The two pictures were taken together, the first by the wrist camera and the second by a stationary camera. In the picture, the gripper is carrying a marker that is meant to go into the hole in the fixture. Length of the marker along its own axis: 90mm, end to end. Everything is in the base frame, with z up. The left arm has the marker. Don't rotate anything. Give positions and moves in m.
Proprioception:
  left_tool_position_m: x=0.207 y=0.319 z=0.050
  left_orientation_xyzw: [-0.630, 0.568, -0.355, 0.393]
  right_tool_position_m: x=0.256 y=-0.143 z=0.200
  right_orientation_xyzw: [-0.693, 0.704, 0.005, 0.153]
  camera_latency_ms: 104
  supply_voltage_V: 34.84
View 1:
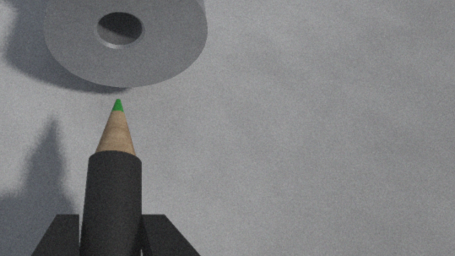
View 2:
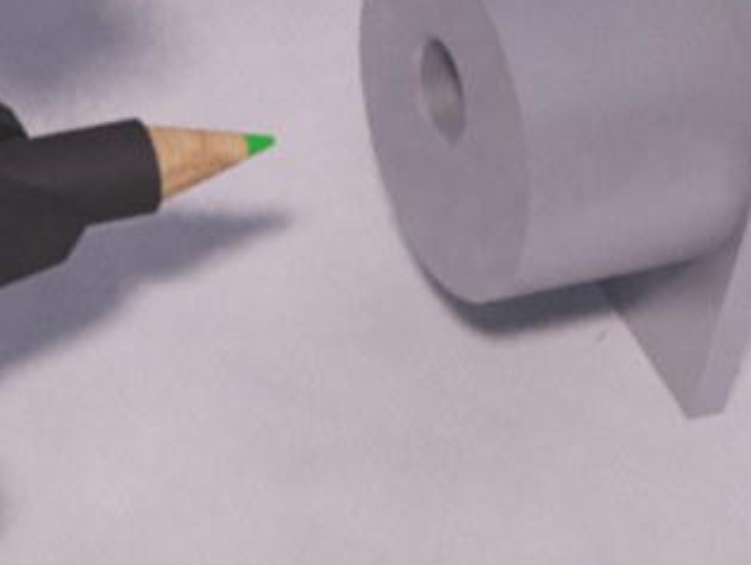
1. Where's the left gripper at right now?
x=0.207 y=0.319 z=0.050
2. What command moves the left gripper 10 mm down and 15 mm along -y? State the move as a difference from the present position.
x=0.000 y=-0.015 z=-0.010
